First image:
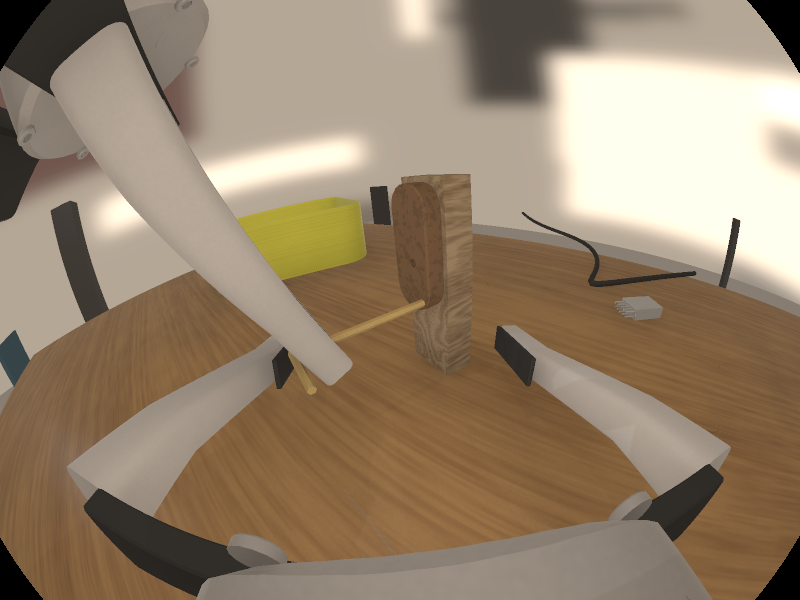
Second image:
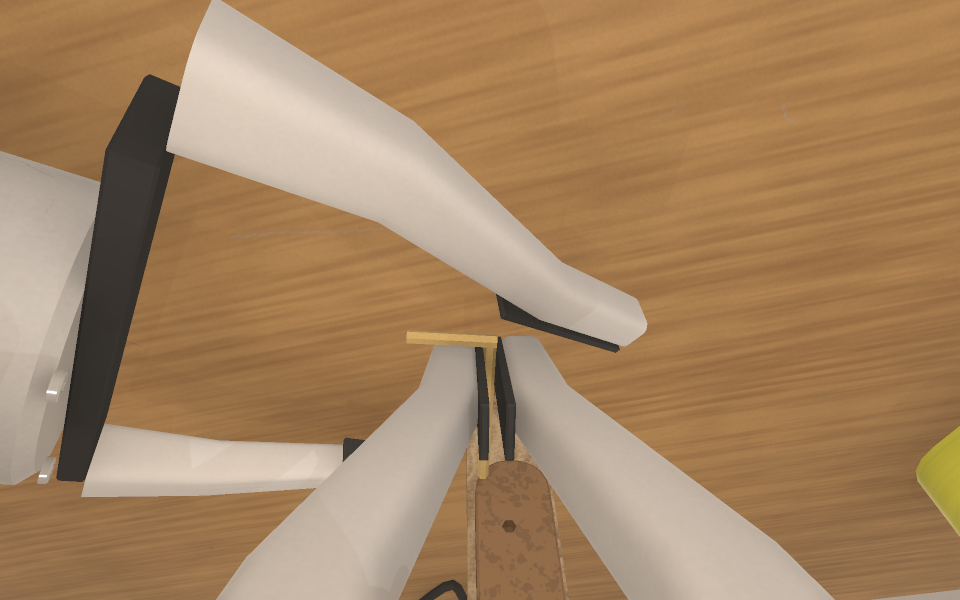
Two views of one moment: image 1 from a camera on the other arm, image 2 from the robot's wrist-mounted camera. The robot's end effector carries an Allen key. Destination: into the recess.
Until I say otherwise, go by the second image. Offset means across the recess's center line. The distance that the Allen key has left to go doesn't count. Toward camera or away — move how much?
13.2 mm toward the camera.

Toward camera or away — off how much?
13.2 mm away from the camera.

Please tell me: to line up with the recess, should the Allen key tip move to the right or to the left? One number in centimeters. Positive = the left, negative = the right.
-0.83

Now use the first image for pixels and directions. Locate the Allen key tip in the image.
[423, 302]

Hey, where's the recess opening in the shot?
[413, 263]

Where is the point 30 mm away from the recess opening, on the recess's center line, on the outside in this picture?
[341, 286]

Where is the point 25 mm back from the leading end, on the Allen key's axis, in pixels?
[365, 326]

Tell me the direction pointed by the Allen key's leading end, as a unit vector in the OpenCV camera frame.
[0.83, -0.32, 0.46]

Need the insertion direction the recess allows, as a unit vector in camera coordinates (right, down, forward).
[0.83, -0.32, 0.46]

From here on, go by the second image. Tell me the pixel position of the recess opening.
[509, 526]

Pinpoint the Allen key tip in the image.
[482, 475]

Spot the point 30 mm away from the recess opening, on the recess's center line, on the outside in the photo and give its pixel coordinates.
[517, 460]

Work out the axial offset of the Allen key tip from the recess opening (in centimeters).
0.13 cm

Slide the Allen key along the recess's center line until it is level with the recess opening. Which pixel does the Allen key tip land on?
[482, 477]

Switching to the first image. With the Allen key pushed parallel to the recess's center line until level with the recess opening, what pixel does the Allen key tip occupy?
[425, 301]
